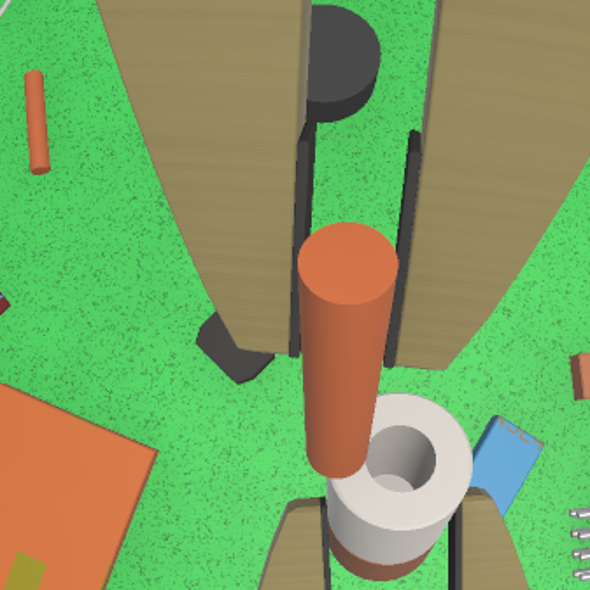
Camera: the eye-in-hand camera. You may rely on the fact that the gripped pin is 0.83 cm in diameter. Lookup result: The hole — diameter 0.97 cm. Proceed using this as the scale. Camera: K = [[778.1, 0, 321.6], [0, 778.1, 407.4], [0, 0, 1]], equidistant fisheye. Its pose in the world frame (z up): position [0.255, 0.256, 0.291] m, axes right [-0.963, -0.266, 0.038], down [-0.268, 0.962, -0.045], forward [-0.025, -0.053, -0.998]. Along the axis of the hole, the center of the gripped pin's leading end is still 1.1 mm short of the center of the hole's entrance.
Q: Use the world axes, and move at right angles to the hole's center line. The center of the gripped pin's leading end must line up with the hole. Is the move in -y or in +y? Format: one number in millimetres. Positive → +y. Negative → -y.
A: -1.5
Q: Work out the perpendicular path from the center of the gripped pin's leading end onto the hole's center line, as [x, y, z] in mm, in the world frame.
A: [-8.6, -1.5, 0.6]
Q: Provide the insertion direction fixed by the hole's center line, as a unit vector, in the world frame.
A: [-0.13, 0.33, -0.94]
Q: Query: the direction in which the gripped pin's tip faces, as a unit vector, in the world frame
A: [-0.13, 0.33, -0.94]
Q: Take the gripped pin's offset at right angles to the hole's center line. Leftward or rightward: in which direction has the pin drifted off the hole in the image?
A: Leftward
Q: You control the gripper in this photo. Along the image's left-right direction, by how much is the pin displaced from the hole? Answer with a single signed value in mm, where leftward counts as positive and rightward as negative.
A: +8.8 mm
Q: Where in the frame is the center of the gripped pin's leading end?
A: (336, 449)
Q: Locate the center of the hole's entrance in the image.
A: (400, 458)
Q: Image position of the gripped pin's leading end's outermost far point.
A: (342, 421)
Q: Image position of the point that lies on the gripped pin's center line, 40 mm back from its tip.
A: (346, 292)
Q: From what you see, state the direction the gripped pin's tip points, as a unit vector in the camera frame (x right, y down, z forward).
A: [0.00, 0.39, 0.92]
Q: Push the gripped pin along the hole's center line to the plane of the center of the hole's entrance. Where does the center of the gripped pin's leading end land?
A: (336, 452)
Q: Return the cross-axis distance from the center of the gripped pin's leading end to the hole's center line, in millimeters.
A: 8.8 mm
